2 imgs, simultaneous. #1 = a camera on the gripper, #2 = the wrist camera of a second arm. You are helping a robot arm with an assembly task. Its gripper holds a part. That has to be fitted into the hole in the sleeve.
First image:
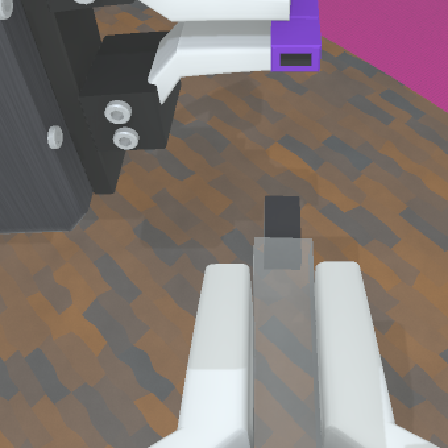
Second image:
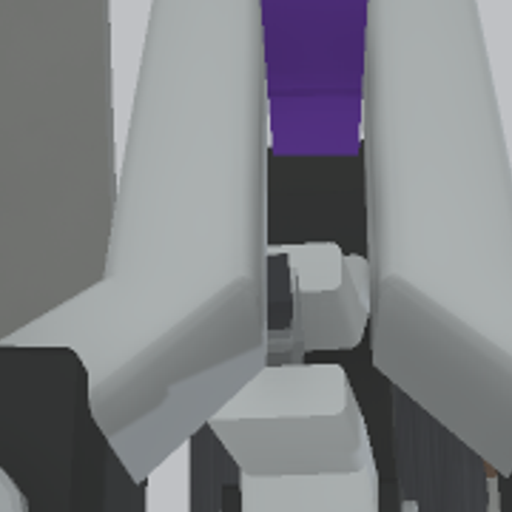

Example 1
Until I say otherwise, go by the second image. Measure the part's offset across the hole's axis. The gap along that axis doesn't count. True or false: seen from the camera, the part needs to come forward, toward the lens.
False

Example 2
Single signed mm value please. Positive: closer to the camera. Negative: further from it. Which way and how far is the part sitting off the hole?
2.4

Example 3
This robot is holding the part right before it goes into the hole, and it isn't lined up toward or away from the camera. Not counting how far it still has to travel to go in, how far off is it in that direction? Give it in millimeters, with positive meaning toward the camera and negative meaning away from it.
+2.4 mm

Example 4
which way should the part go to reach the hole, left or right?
right

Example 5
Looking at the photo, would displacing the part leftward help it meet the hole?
No

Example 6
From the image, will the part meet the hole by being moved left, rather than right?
No

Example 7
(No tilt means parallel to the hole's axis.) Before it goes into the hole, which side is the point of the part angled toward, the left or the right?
It's angled toward the right.
